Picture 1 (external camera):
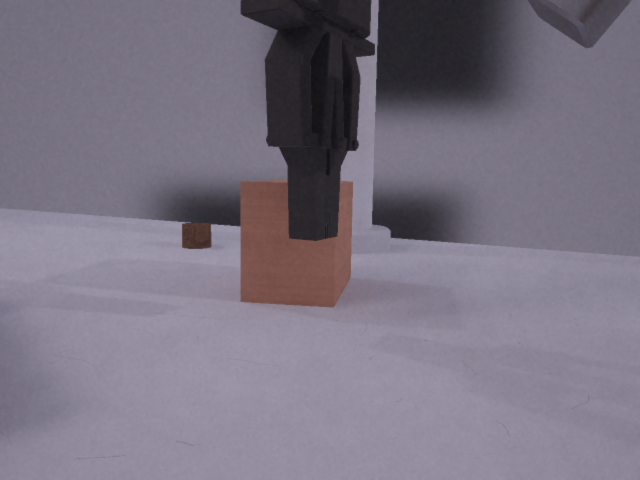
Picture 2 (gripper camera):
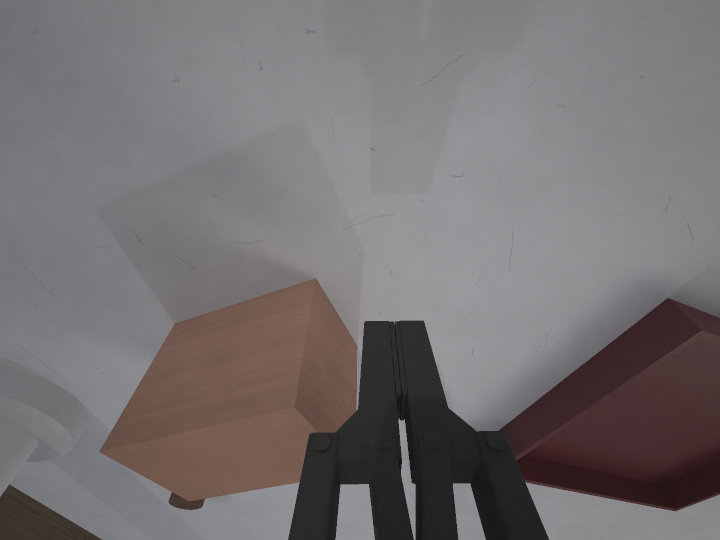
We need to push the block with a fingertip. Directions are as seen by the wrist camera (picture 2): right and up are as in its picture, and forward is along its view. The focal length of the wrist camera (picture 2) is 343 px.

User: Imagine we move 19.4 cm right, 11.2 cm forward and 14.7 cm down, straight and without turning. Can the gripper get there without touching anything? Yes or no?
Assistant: Yes

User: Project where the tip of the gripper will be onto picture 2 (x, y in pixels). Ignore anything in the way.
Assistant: (655, 514)

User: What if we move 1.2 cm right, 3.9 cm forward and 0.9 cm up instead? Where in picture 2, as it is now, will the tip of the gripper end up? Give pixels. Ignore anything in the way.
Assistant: (410, 301)

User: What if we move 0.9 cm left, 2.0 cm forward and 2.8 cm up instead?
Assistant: (367, 261)

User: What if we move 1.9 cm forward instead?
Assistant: (389, 326)

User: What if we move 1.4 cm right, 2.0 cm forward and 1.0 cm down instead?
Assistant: (421, 350)
